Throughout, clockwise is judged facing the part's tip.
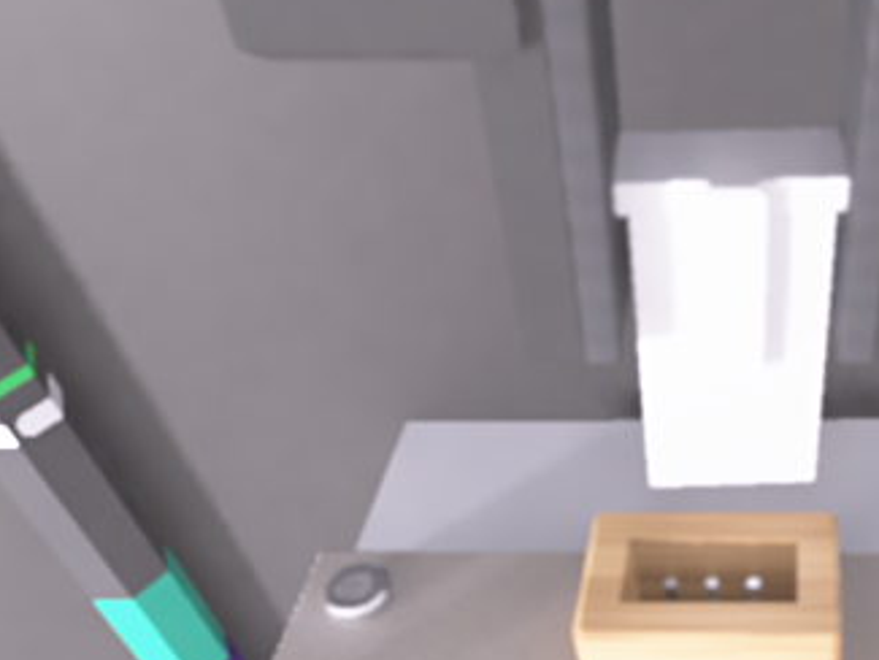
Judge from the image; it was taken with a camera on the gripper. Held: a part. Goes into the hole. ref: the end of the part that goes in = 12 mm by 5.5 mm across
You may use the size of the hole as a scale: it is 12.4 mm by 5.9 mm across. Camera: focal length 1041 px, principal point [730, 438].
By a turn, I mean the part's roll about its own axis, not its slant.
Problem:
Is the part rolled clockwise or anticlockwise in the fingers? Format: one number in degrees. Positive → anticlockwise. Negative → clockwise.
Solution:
-2.8
